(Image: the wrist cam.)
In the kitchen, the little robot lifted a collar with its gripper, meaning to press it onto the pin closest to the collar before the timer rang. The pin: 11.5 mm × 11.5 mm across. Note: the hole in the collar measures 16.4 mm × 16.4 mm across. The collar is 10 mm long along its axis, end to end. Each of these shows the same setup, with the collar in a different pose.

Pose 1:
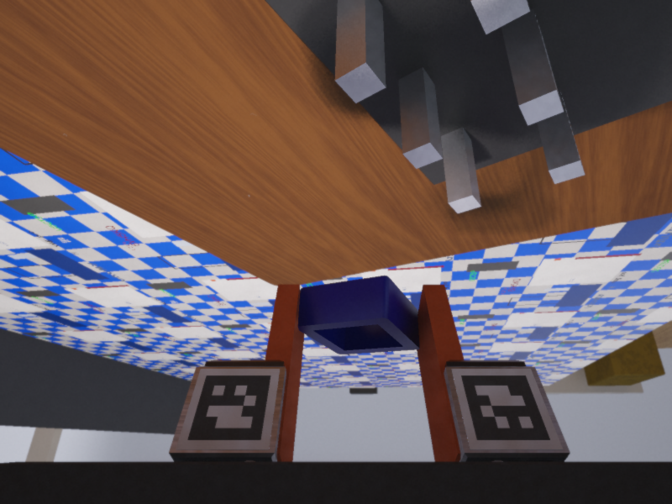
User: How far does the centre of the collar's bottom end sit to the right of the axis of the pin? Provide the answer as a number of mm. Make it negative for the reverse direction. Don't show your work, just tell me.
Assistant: 0.1
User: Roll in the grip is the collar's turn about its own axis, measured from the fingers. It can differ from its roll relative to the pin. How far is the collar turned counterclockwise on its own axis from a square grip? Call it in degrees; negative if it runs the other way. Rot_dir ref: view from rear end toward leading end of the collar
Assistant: 27
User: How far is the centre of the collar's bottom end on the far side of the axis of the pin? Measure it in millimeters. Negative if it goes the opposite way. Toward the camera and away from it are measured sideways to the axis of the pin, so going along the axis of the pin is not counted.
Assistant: 4.9
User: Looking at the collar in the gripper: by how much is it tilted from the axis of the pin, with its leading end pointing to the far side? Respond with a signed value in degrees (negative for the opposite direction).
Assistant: 4

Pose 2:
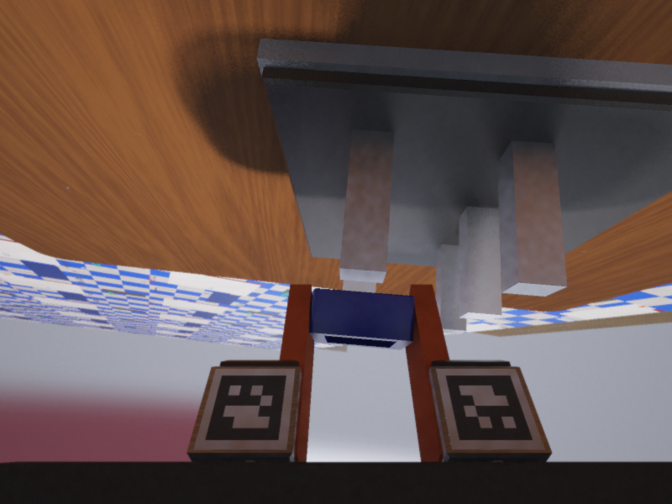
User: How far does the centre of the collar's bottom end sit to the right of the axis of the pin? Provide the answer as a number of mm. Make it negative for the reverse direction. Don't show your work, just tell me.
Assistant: 0.5
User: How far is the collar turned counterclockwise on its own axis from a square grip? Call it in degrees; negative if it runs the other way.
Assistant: 0
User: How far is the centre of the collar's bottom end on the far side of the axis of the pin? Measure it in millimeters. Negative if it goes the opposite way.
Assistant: -0.6
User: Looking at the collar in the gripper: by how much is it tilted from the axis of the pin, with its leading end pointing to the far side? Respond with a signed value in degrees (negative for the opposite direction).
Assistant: 0

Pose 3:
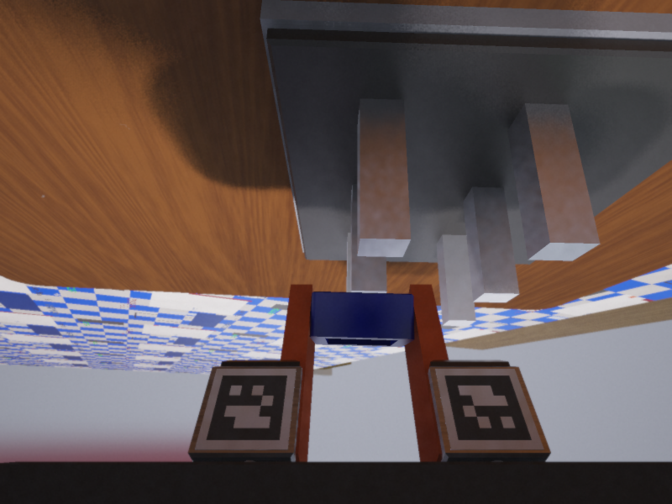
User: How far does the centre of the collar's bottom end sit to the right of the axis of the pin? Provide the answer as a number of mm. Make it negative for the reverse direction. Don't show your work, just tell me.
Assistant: -5.5
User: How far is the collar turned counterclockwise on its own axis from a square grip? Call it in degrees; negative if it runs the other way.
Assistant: 0
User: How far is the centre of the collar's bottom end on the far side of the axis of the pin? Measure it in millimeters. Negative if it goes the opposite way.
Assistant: 9.0
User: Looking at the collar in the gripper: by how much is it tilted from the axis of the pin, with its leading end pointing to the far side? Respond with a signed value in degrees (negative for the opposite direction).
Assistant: -4

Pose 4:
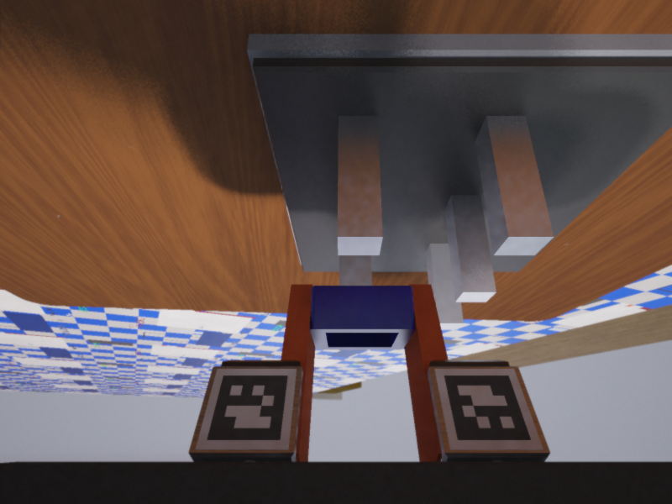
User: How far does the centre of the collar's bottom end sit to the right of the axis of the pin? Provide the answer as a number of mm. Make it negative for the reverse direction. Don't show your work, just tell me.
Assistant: 0.0
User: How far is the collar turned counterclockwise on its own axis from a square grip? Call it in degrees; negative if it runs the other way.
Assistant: 0
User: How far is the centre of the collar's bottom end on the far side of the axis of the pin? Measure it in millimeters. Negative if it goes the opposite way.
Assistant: 0.0
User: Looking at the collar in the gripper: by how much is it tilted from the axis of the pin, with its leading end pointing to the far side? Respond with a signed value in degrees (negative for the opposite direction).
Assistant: 0

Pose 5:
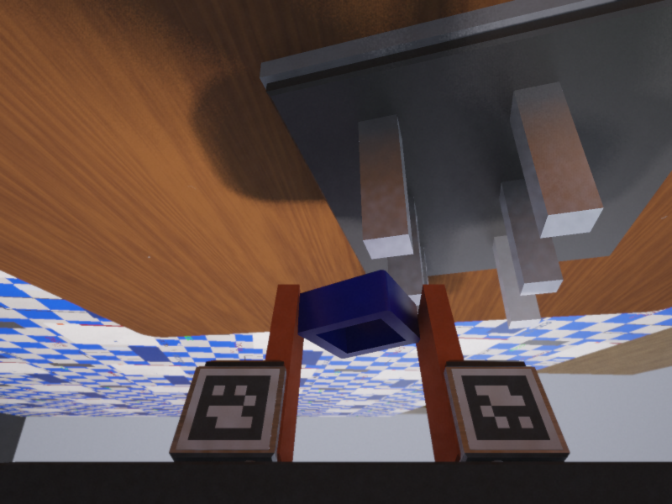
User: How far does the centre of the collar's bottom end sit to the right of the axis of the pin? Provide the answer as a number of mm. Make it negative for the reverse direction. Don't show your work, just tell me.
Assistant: -8.3
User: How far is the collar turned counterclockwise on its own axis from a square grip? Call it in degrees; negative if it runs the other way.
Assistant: 27
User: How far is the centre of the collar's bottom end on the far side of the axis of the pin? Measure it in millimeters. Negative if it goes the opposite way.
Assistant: 1.8
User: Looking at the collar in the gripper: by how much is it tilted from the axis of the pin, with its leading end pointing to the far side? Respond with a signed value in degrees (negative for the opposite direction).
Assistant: 6

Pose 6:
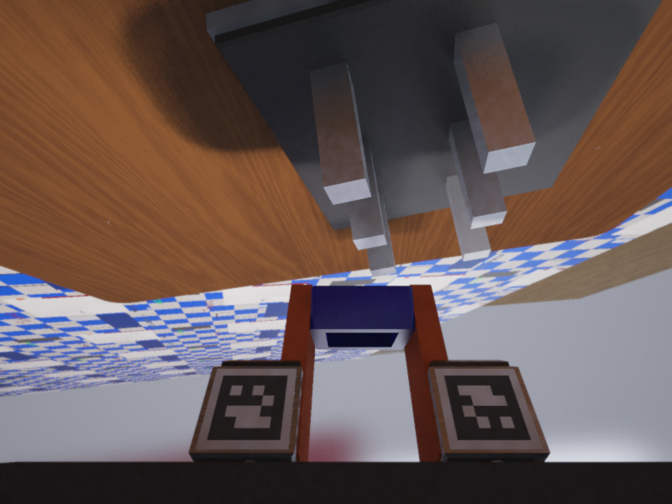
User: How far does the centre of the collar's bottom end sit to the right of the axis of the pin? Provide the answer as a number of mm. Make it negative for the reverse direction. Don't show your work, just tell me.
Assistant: -0.9
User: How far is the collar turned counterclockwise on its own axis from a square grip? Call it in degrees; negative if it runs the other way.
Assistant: 0
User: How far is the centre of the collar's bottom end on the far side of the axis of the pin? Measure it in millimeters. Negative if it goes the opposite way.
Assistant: -1.5
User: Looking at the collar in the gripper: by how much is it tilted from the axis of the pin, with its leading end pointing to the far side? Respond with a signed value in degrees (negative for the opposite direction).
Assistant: 5

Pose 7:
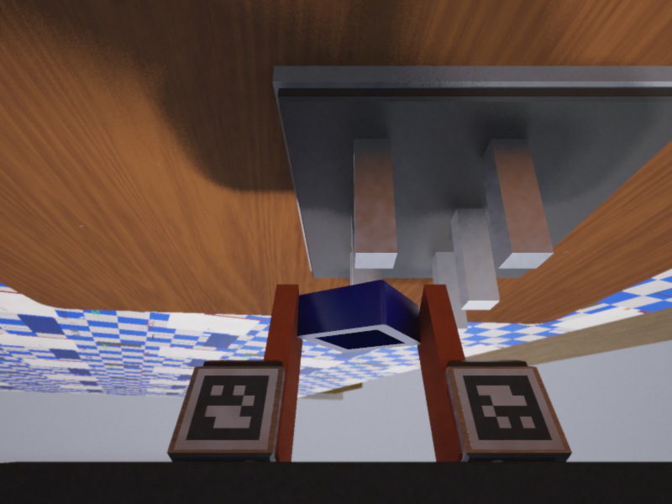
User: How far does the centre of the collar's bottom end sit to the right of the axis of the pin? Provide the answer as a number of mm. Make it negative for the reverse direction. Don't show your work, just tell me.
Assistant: -4.2
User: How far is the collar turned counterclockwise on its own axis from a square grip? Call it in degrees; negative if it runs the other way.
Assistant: 30
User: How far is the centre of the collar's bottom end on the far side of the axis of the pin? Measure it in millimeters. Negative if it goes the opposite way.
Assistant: -10.8
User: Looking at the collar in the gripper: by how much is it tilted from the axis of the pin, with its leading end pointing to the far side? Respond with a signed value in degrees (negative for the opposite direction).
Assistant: 0

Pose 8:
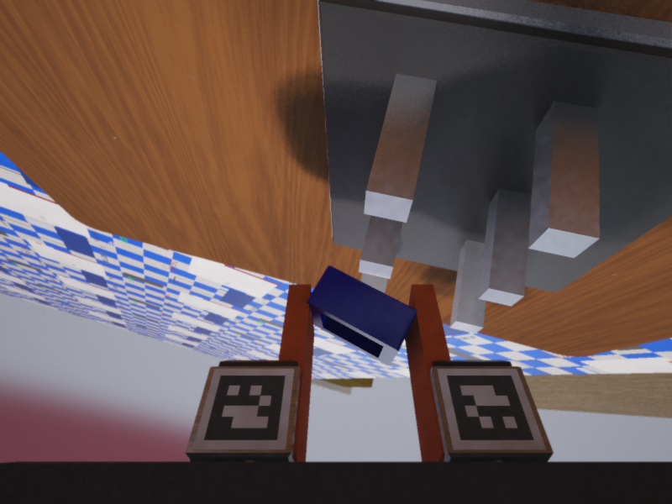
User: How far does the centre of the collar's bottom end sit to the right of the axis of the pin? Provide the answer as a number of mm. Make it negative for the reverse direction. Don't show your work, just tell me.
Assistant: 1.0
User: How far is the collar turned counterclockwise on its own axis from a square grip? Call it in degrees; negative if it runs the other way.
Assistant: 0
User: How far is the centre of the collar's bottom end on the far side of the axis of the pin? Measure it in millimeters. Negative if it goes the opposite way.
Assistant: 8.6
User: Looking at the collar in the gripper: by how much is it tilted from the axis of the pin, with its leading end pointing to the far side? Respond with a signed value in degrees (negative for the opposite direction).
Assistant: -1
